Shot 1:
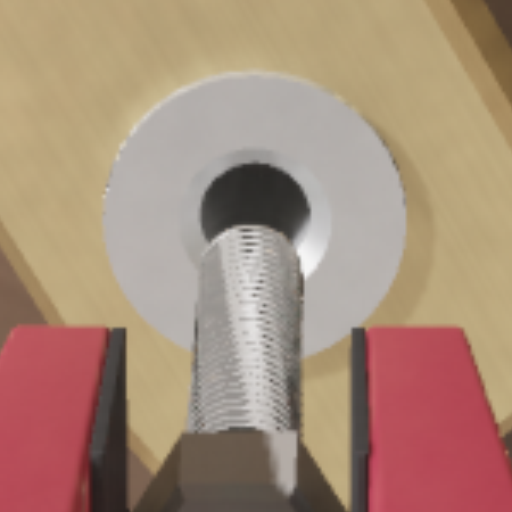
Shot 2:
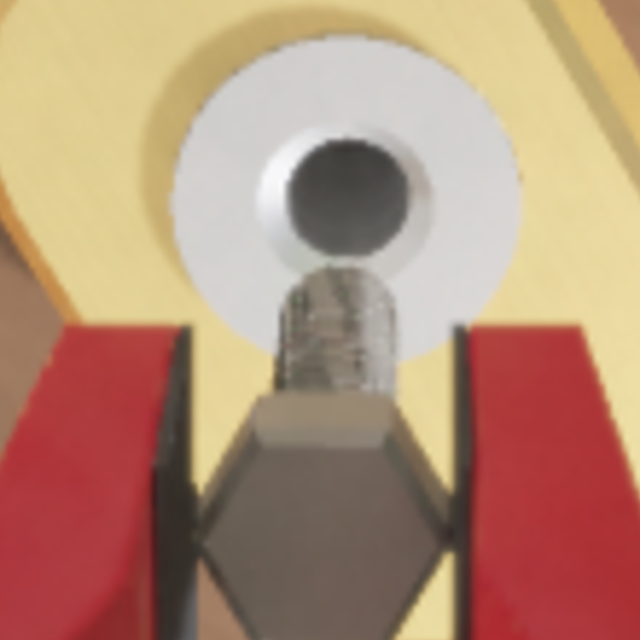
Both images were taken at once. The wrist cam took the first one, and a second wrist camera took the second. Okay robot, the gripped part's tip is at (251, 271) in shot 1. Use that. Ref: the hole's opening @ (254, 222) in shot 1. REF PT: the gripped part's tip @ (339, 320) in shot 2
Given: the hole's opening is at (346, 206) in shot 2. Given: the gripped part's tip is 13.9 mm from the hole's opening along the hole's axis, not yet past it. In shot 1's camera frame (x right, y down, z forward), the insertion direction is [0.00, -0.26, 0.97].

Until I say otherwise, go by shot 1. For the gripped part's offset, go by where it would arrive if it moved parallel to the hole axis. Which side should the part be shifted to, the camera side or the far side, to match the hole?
The far side, 1.5 mm.
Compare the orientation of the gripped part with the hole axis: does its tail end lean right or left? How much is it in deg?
0°
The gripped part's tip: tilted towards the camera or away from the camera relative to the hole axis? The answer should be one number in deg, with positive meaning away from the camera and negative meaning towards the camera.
-5
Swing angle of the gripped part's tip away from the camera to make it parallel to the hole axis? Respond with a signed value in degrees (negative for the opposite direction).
5
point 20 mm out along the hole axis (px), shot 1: (247, 332)
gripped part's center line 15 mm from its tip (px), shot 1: (246, 385)
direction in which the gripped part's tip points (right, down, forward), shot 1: [0.00, -0.34, 0.94]
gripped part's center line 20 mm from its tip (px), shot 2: (330, 434)
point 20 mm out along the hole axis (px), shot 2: (339, 333)
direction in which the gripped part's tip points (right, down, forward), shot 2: [0.00, -0.17, 0.98]
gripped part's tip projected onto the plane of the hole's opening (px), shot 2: (345, 233)
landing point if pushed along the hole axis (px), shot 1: (256, 198)
